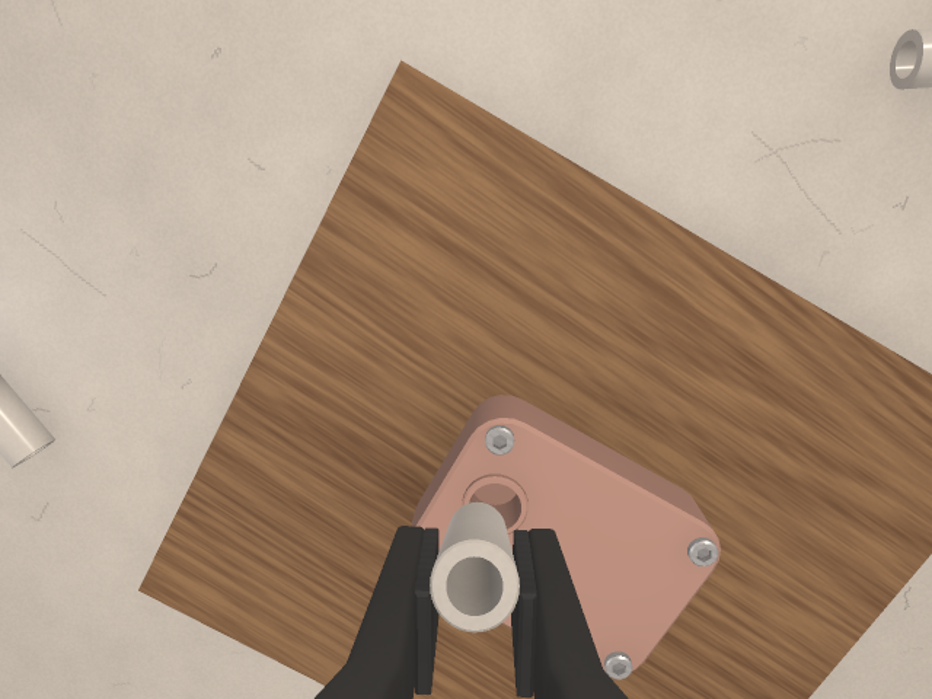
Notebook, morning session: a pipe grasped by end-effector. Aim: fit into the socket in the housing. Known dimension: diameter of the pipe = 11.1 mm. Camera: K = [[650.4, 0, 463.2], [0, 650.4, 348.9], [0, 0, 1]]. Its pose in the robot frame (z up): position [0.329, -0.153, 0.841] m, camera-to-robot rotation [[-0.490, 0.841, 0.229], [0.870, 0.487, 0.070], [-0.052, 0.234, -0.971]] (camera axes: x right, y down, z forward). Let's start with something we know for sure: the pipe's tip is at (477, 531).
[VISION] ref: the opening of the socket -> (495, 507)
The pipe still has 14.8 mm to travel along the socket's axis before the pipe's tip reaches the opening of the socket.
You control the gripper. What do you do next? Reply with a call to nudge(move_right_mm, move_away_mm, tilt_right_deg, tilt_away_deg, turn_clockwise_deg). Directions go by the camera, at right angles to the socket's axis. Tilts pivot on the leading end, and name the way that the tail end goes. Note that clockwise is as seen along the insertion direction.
nudge(3.4, 2.4, -1, 21, 0)
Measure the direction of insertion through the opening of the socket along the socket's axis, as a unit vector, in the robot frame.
[0.00, 0.00, -1.00]
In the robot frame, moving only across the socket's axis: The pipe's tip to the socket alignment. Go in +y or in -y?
+y
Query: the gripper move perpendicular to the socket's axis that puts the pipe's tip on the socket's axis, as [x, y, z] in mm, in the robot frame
[0.6, 4.2, 0.0]
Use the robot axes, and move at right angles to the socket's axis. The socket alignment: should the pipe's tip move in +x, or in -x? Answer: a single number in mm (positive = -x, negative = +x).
-0.6
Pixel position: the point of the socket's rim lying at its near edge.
(496, 483)
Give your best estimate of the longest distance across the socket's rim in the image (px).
53
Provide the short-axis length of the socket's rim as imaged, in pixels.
48
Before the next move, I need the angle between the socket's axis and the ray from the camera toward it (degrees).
27
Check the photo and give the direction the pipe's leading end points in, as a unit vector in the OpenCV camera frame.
[0.03, 0.13, 0.99]
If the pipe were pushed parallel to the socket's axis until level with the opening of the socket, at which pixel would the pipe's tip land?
(479, 496)
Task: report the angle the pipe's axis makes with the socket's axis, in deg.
21
